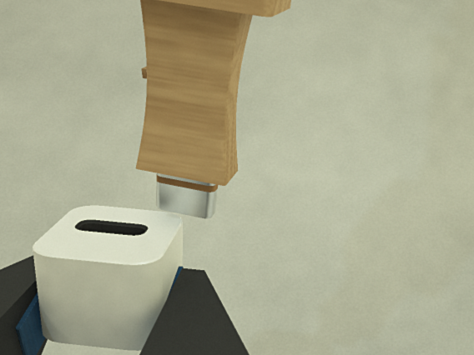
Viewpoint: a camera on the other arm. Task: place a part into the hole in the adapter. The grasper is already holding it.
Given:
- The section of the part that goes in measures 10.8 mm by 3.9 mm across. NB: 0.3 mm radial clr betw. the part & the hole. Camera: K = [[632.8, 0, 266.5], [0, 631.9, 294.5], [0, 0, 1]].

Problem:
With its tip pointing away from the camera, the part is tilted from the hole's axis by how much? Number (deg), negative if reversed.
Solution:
+3
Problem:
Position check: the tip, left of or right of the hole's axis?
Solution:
Right
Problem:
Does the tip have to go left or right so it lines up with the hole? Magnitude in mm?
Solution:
Left, 13.0 mm
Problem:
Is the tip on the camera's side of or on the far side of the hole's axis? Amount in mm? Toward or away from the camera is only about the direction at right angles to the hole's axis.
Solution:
Far side, 3.8 mm
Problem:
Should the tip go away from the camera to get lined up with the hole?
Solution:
No
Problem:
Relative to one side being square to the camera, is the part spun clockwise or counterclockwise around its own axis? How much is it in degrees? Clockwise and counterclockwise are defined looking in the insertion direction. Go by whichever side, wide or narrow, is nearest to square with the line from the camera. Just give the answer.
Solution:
Clockwise, 17 degrees
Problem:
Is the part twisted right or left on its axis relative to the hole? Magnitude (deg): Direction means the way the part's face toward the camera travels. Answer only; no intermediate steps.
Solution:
Left, 6 degrees
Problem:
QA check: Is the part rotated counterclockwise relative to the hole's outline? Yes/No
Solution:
No
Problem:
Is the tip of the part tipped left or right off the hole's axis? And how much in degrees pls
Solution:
Left, 3 degrees
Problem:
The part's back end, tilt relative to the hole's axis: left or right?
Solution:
Right
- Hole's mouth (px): (111, 227)
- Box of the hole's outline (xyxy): [75, 219, 147, 235]
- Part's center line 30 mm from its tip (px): (196, 35)
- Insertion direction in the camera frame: [-0.07, 0.89, 0.46]
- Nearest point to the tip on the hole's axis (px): (111, 217)
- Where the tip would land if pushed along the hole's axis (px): (185, 219)
